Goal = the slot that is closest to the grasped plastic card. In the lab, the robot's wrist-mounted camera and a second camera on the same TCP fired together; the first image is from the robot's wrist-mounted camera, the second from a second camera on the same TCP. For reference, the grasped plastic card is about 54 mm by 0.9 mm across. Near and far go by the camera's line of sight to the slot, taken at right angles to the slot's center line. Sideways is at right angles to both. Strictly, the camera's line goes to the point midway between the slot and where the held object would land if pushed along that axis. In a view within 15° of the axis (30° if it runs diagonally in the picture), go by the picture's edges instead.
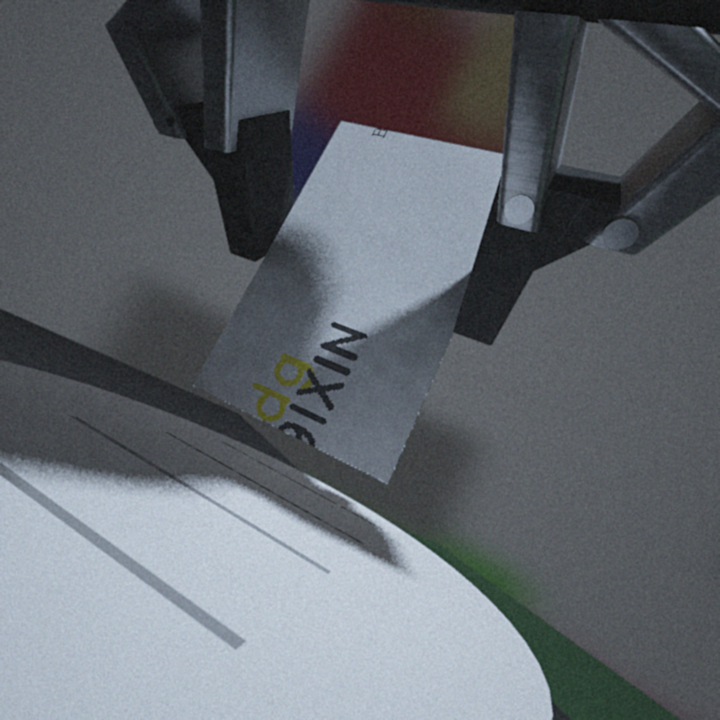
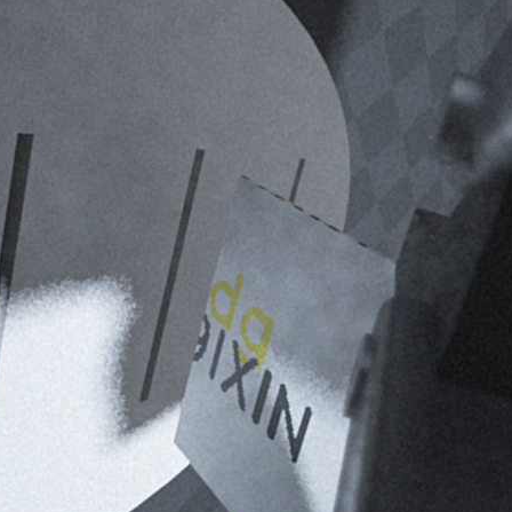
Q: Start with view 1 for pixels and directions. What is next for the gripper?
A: It's lined up and straight, so guide it straight in.
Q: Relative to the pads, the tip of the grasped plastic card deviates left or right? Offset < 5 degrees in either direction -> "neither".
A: neither
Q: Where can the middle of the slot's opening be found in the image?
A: (255, 482)
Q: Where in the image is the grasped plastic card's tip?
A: (281, 430)
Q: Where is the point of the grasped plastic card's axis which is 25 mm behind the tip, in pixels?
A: (329, 335)
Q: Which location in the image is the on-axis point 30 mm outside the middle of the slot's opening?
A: (315, 364)
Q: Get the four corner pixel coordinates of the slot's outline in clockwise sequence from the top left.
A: (165, 432), (170, 433), (362, 542), (360, 543)
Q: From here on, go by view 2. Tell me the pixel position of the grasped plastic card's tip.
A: (205, 316)
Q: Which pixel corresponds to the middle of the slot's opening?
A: (170, 282)
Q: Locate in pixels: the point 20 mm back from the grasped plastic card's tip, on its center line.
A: (276, 380)
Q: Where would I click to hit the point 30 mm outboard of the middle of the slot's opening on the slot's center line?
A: (266, 369)
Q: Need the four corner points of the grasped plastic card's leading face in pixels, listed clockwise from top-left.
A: (236, 182), (240, 182), (178, 433), (173, 435)
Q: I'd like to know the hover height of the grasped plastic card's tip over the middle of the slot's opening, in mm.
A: 13
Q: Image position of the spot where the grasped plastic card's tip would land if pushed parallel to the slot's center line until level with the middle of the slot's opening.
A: (169, 283)
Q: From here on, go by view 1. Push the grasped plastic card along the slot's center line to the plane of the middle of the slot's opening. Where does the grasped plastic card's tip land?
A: (255, 482)
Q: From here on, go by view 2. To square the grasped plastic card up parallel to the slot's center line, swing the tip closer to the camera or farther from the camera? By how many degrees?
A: 0 degrees
